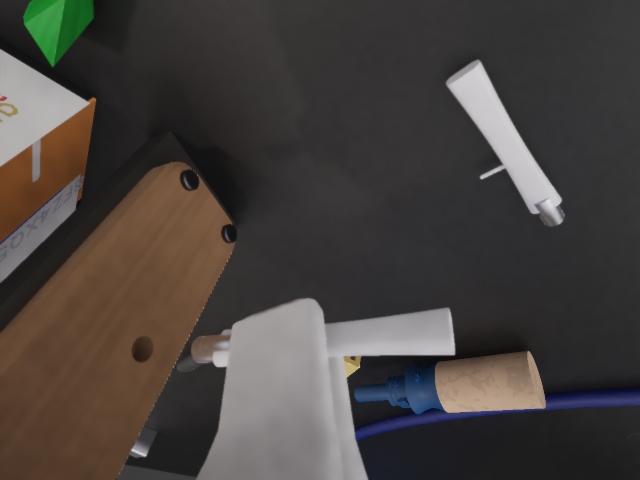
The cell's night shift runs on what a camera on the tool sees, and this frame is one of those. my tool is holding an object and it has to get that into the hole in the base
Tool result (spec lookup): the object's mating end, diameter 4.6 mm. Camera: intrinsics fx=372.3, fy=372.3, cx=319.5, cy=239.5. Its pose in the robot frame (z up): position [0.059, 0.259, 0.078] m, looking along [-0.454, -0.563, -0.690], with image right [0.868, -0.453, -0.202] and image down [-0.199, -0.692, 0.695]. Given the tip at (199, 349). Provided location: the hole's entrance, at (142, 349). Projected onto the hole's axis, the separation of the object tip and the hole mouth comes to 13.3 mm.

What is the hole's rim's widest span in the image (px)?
27
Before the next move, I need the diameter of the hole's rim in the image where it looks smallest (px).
21
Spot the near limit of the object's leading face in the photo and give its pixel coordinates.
(190, 350)
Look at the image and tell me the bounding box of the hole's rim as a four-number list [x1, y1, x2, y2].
[131, 335, 153, 362]
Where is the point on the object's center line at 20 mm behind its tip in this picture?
(299, 342)
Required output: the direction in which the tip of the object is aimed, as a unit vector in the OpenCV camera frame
[-0.91, 0.17, 0.38]
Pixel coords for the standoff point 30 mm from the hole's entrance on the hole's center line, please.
(276, 344)
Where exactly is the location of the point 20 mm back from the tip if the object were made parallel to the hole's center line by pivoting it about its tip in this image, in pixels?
(297, 346)
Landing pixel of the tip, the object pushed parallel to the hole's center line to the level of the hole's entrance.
(147, 351)
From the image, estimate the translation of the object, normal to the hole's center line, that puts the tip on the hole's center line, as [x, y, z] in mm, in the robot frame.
[0.1, 1.1, 0.2]
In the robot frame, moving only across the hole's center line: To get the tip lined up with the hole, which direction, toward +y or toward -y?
+y
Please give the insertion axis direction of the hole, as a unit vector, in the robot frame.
[-1.00, 0.08, 0.00]
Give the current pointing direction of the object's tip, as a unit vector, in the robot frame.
[-1.00, 0.08, 0.04]
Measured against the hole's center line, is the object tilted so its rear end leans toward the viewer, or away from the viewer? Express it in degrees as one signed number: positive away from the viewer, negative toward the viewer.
1.4
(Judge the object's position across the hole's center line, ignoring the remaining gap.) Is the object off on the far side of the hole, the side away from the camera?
Yes
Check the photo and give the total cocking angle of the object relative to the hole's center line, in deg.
2.5
